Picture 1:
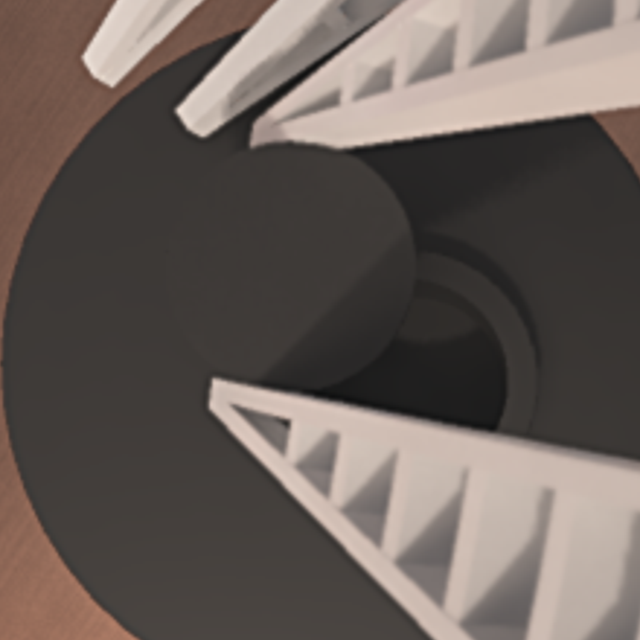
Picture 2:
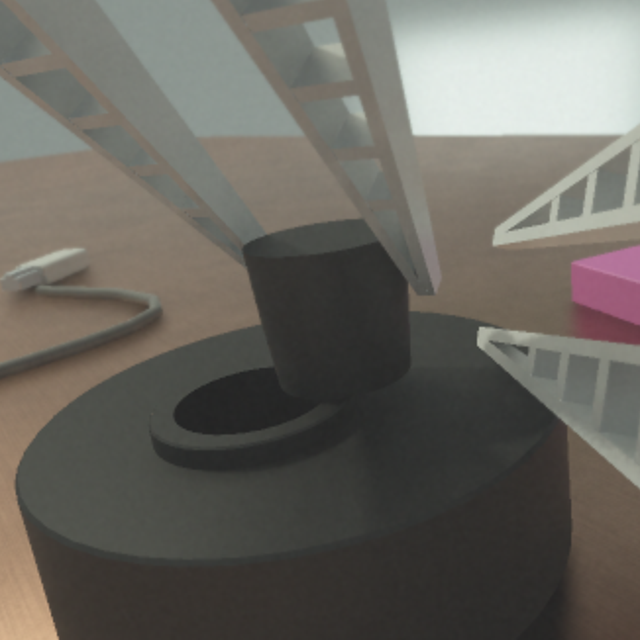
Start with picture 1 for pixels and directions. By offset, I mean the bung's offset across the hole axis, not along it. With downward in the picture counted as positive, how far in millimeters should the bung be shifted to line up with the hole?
+13.6 mm
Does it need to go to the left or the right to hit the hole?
right
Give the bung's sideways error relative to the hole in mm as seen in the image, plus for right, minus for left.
-11.6 mm
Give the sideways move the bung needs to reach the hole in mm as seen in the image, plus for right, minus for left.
+11.6 mm
